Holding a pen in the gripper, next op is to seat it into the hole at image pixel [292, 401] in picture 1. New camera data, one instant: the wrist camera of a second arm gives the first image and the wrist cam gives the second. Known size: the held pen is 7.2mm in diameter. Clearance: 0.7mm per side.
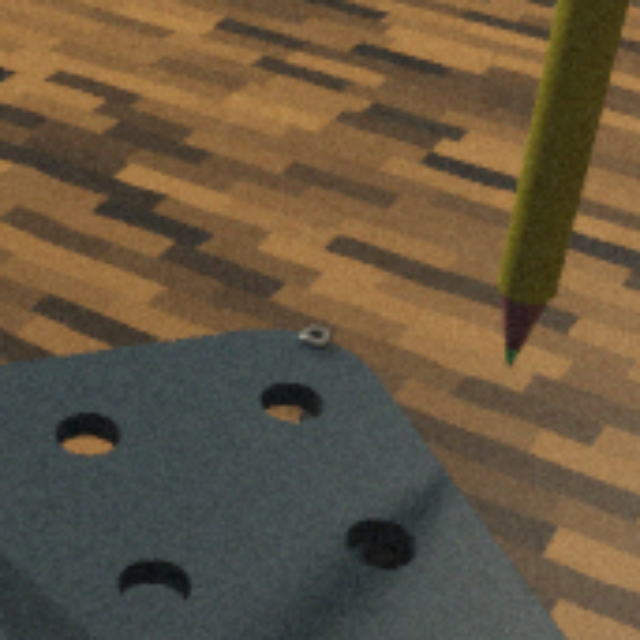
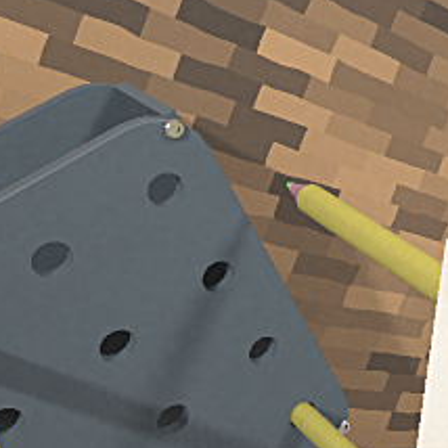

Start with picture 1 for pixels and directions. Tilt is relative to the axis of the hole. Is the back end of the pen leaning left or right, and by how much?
Left, 2.0°
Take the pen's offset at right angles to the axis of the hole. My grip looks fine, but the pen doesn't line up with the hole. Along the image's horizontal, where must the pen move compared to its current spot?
To the left of it.
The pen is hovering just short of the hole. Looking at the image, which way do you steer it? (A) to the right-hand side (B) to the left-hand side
B
